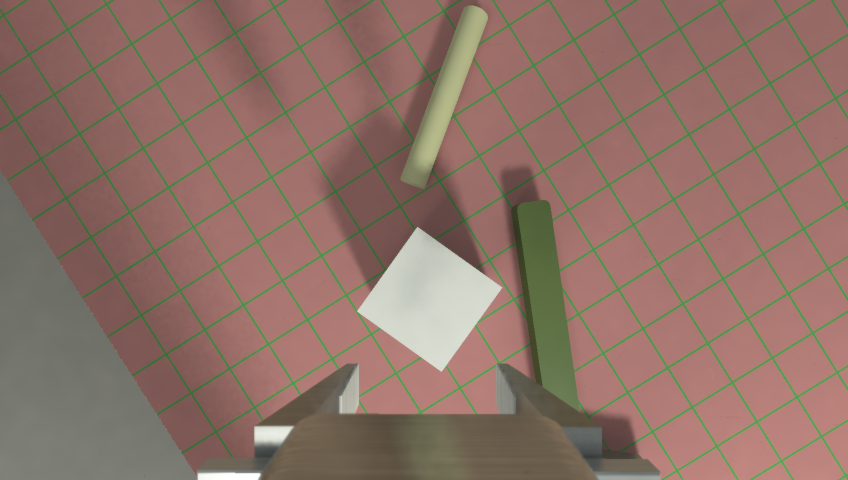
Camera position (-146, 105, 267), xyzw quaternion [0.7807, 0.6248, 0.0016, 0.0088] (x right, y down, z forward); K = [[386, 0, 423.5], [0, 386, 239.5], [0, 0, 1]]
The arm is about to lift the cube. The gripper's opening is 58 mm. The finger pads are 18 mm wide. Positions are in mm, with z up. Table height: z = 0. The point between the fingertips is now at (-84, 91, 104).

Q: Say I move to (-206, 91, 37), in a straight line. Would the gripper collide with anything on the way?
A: No
